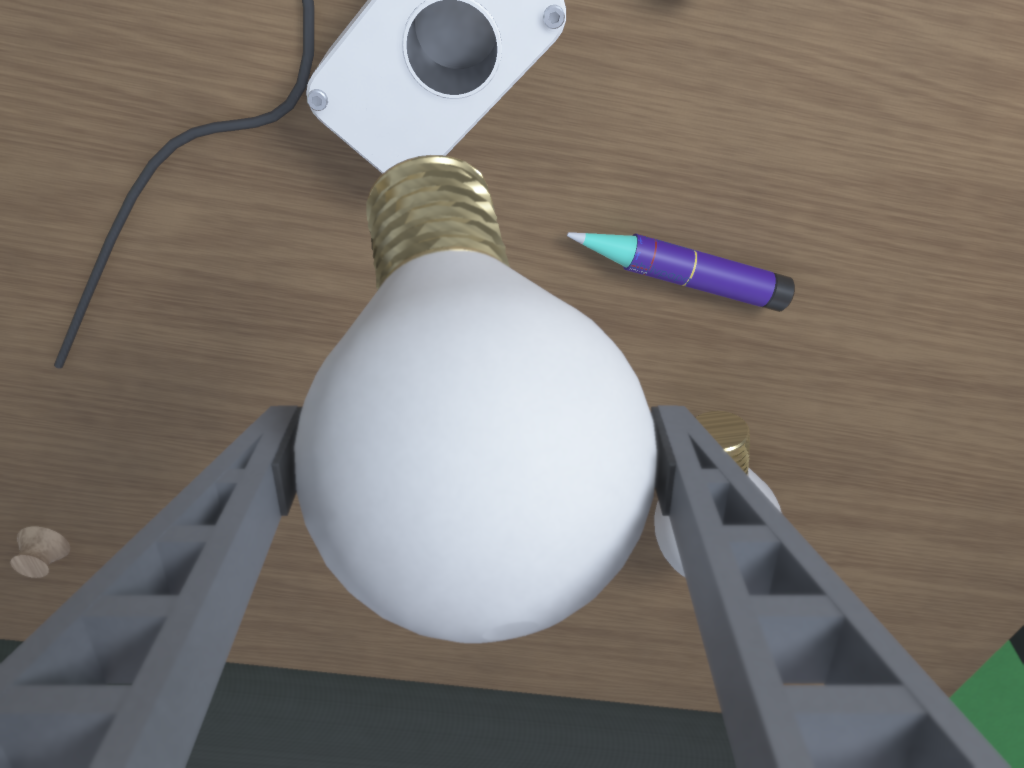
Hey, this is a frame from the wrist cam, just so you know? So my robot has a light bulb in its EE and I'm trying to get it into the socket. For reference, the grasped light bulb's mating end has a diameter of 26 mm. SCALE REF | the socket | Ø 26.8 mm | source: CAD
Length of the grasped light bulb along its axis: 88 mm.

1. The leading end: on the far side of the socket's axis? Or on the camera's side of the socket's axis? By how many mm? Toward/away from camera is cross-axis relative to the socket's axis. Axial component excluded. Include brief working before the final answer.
Leading end at (428, 201), socket at (452, 48)
Gap along the axis ≈ 92.3 mm
Pushed straight in, it lands at (454, 65)
Its miss has a component of 15.9 px away from the camera
Scale that way ≈ 3.48 px/mm
Offset = 15.9 / 3.48 = 4.6 mm
=> 4.6 mm to the far side
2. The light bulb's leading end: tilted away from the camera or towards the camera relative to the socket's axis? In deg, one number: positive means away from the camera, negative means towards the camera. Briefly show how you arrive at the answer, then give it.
Leading end at (428, 201)
50 mm back along its center line: (467, 407)
If it were straight, that would be at (402, 343)
The difference has a component of 64.2 px away from the camera
At about 4.86 px/mm, that's 64.2 / 4.86 = 13.2 mm
Its rear end leans asin(13.2 / 50) = 15° that way, so its leading end points towards the camera
=> -15
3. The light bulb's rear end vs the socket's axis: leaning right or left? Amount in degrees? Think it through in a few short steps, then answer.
Leading end at (428, 201)
50 mm back along its center line: (467, 407)
If it were straight, that would be at (402, 343)
The difference has a component of 80.8 px right
At about 6.19 px/mm, that's 80.8 / 6.19 = 13.1 mm
Its rear end leans asin(13.1 / 50) = 15° that way, so its leading end points left
=> 15 degrees right
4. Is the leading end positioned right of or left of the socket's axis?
Right
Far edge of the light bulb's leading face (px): (416, 241)
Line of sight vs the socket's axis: 16 degrees
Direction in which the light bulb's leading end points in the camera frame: [-0.19, -0.83, 0.53]
